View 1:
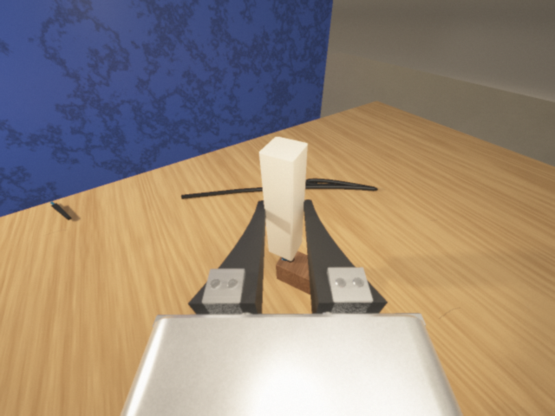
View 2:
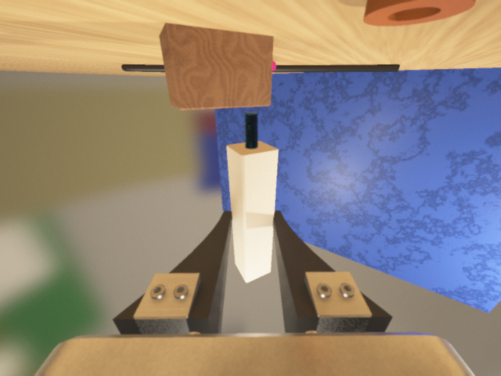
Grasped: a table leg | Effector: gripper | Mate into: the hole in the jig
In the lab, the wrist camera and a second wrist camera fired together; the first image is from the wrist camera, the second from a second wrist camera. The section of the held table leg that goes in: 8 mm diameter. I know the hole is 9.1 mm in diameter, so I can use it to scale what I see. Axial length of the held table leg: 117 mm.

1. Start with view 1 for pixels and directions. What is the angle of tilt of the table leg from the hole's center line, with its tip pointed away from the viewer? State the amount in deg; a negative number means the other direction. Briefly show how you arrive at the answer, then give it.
Tip at (285, 257)
50 mm back along its center line: (285, 223)
If it were straight, that would be at (285, 223)
The difference has a component of 0.0 px away from the viewer
At about 0.95 px/mm, that's 0.0 / 0.95 = 0.0 mm
Its back end leans asin(0.0 / 50) = 0° that way
Final answer: 0
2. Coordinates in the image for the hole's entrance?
(290, 258)
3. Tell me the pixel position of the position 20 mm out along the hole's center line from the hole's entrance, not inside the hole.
(290, 246)
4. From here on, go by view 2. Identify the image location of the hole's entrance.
(242, 104)
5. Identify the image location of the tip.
(251, 112)
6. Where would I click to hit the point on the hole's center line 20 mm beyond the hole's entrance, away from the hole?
(243, 141)
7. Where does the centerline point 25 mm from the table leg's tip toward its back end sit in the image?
(251, 157)
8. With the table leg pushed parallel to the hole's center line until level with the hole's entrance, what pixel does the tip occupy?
(251, 105)
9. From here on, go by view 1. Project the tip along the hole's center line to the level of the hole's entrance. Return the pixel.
(285, 259)
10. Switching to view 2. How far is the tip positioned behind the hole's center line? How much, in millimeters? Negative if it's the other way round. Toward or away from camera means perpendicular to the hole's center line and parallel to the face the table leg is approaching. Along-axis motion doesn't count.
-1.6
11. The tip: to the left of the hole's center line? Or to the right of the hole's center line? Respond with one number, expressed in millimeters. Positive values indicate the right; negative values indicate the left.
+4.4
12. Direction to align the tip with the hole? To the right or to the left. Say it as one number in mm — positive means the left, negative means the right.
+4.4
